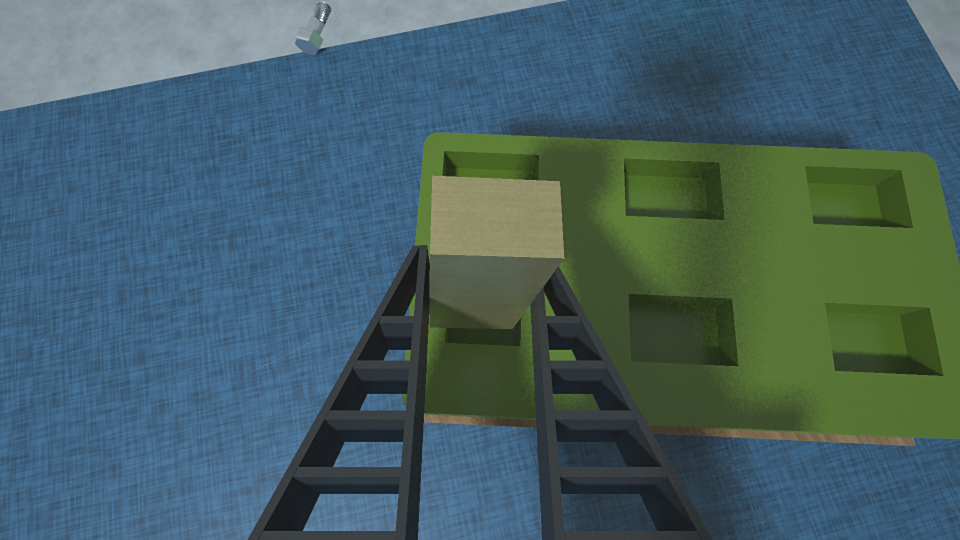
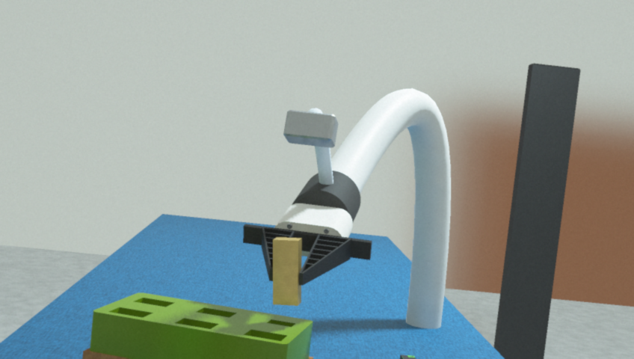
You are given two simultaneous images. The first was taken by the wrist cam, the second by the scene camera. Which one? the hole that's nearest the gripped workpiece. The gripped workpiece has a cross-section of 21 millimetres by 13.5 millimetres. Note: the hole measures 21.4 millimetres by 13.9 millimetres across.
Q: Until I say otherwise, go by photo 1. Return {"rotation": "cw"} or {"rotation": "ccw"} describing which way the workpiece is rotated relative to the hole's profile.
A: {"rotation": "ccw"}

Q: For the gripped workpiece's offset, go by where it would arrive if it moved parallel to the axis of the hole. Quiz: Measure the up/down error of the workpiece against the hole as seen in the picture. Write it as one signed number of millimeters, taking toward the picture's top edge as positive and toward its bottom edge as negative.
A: +1.2 mm

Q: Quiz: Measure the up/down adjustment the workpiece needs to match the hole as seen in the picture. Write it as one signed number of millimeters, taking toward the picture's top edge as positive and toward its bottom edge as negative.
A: -1.2 mm

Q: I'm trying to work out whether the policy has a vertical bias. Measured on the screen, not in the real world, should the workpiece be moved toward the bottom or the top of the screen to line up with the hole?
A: Bottom

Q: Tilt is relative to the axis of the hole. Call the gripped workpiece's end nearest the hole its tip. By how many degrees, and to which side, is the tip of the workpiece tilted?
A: 5° to the left

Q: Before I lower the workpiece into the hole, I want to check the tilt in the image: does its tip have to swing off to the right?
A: Yes

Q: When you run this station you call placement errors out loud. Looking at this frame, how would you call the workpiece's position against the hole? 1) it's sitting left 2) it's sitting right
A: 1

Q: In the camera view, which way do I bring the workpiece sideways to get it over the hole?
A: To the right

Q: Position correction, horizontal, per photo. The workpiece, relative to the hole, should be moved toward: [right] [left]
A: Right

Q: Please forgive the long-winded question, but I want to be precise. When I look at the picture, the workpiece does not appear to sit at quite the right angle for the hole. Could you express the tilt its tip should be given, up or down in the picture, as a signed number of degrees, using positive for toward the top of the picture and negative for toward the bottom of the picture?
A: +2°

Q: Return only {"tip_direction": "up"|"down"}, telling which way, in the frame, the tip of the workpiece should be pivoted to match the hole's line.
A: {"tip_direction": "up"}
